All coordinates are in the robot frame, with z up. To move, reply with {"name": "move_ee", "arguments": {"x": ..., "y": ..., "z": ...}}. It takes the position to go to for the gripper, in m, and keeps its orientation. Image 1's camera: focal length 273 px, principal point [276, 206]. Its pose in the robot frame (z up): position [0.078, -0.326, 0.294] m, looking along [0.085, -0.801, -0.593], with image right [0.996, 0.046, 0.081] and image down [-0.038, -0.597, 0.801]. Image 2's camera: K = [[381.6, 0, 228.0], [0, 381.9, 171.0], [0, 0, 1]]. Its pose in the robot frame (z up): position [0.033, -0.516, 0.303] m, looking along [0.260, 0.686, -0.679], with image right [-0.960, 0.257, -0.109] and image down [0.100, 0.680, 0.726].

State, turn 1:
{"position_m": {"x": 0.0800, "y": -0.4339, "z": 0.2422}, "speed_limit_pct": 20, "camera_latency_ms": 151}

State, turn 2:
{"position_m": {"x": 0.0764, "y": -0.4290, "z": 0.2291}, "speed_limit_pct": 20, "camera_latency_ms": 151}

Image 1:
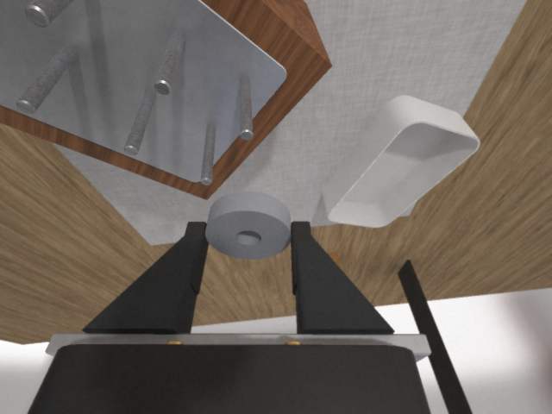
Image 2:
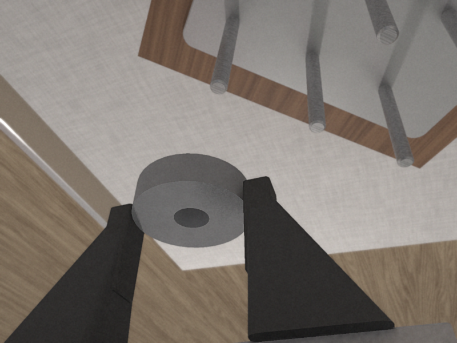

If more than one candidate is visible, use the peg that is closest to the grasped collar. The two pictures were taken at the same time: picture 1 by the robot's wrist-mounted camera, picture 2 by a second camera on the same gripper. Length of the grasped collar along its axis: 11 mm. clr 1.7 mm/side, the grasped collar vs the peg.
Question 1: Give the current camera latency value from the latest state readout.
151 ms
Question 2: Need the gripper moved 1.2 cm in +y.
{"name": "move_ee", "arguments": {"x": 0.0764, "y": -0.4170, "z": 0.2291}}
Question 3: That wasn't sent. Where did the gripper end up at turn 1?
{"x": 0.0800, "y": -0.4339, "z": 0.2422}
